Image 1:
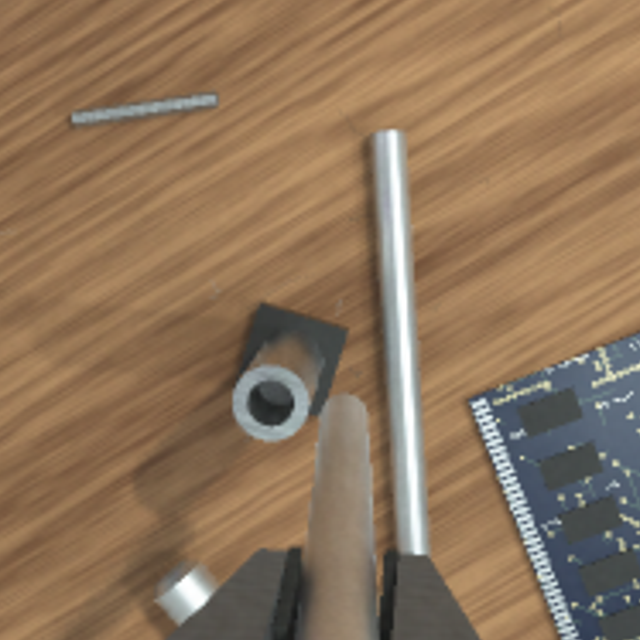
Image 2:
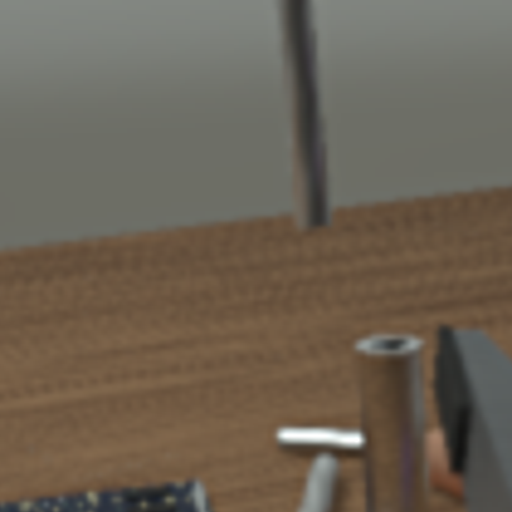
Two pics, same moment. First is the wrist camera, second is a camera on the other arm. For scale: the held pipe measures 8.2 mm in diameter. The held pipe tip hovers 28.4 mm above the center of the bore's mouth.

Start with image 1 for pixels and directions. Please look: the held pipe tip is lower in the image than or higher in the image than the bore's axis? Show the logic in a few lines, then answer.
Tip at (344, 416), bore at (270, 403)
Gap along the axis ≈ 28.4 mm
Pushed straight in, it lands at (349, 390)
Its miss has a component of 13.3 px toward the top of the picture
Scale that way ≈ 5.09 px/mm
Offset = 13.3 / 5.09 = 2.6 mm
Answer: higher

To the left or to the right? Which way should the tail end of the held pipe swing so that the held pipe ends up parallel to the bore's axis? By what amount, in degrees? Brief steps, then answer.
Tip at (344, 416)
50 mm back along its center line: (342, 481)
If it were straight, that would be at (332, 480)
The difference has a component of 9.7 px to the right
At about 7.1 px/mm, that's 9.7 / 7.1 = 1.4 mm
Its tail end leans asin(1.4 / 50) = 2° that way, so its tip points to the left
Answer: left, 2 deg

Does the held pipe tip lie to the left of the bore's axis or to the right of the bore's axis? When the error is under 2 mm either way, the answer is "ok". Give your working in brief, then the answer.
Tip at (344, 416), bore at (270, 403)
Gap along the axis ≈ 28.4 mm
Pushed straight in, it lands at (349, 390)
Its miss has a component of 78.5 px to the right
Scale that way ≈ 5.18 px/mm
Offset = 78.5 / 5.18 = 15.2 mm
Answer: right

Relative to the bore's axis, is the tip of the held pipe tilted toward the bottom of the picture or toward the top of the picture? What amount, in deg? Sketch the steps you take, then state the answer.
Tip at (344, 416)
50 mm back along its center line: (342, 481)
If it were straight, that would be at (332, 480)
The difference has a component of 0.9 px toward the bottom of the picture
At about 6.89 px/mm, that's 0.9 / 6.89 = 0.1 mm
Its tail end leans asin(0.1 / 50) = 0° that way
Answer: 0 deg

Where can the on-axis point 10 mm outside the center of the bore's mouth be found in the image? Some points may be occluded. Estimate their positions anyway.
(266, 412)

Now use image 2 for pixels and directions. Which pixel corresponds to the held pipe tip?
(314, 225)

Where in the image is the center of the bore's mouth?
(389, 344)

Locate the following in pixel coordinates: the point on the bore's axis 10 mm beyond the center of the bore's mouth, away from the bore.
(386, 301)

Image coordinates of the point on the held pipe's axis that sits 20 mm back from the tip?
(306, 136)

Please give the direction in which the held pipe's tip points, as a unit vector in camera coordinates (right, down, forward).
[0.10, 0.98, 0.16]

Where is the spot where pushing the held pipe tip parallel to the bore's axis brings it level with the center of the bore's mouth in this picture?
(321, 348)

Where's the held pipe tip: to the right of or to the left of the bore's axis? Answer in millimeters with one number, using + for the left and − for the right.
15.4
